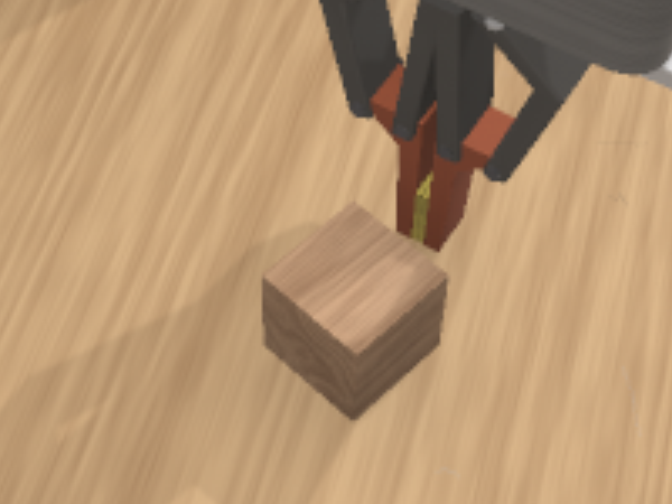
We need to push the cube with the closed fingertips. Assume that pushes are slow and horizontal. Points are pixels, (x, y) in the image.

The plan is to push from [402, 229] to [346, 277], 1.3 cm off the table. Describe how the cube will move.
It slides, and turns counterclockwise by about 20° (seen from above).
